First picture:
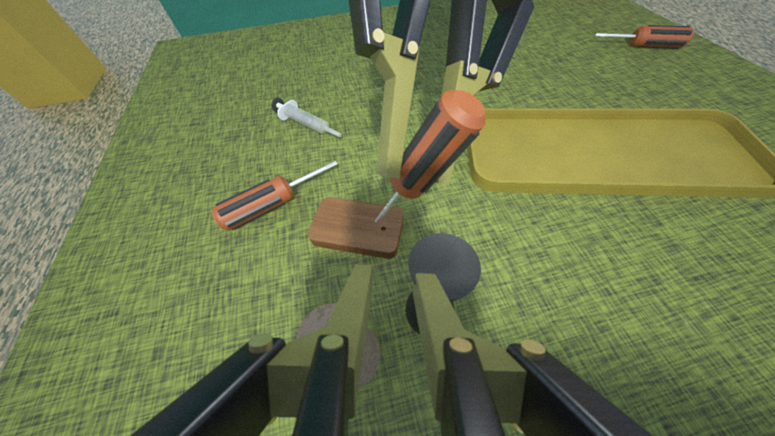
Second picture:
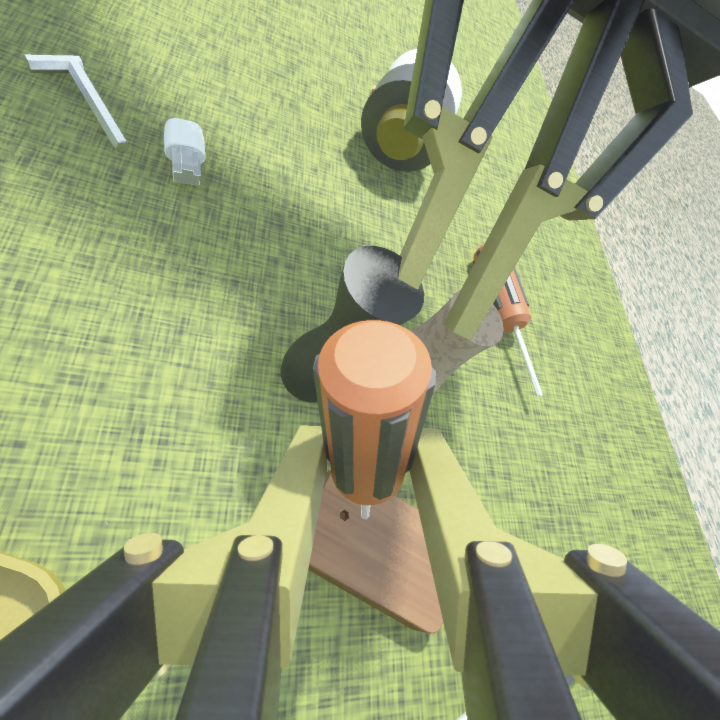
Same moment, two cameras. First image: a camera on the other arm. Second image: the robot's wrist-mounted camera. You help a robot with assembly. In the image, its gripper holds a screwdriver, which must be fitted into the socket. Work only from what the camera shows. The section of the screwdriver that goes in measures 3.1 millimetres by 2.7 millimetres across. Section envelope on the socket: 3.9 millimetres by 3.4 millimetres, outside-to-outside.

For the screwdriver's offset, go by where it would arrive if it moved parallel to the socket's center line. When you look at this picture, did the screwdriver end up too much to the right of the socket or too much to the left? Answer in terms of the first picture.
left
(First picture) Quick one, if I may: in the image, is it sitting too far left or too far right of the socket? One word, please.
left
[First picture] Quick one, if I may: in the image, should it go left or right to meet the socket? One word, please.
right
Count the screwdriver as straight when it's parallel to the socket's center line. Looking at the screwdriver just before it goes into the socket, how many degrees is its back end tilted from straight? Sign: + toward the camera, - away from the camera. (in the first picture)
+6.3°
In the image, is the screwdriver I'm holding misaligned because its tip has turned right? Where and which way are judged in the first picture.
No
